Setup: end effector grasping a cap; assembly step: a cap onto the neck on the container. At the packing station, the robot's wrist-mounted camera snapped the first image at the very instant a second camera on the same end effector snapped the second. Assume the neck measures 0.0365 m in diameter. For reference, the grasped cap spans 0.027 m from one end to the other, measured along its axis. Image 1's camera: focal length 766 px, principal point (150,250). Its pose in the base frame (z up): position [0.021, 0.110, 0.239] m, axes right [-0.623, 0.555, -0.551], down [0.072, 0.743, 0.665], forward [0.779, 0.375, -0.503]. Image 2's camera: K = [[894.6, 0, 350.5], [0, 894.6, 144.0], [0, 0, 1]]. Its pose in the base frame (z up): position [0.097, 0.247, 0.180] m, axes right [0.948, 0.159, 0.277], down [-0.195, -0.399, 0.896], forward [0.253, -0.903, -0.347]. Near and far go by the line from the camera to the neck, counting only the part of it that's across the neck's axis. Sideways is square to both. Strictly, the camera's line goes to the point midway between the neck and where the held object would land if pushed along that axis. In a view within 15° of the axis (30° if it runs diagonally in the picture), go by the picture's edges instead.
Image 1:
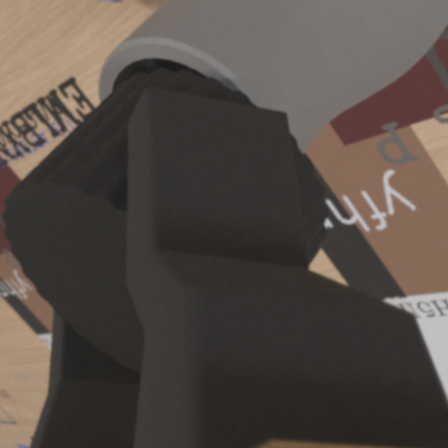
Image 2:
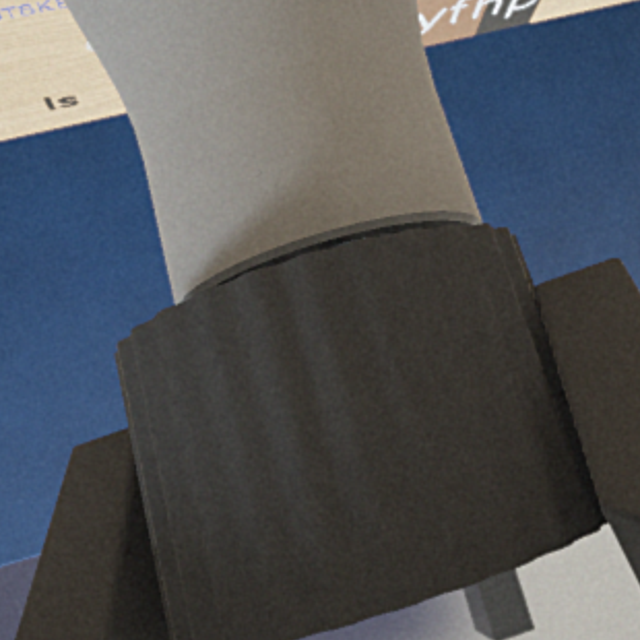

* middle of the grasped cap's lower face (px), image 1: (209,179)
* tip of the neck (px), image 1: (182,134)
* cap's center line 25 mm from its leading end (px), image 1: (124,282)
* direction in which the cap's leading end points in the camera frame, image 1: [0.55, -0.67, 0.50]
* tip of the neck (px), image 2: (334,278)
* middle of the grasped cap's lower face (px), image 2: (321,302)
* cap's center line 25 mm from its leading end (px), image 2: (391,551)
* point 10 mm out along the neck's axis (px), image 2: (358,363)
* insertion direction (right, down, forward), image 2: [-0.28, -0.90, 0.35]
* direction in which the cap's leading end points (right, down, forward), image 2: [-0.28, -0.89, 0.35]
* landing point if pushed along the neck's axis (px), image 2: (311,268)
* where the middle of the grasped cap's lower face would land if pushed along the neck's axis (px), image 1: (220,165)
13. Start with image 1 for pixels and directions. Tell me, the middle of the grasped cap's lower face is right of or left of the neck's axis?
right
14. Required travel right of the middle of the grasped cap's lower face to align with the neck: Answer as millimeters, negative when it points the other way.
-8.3
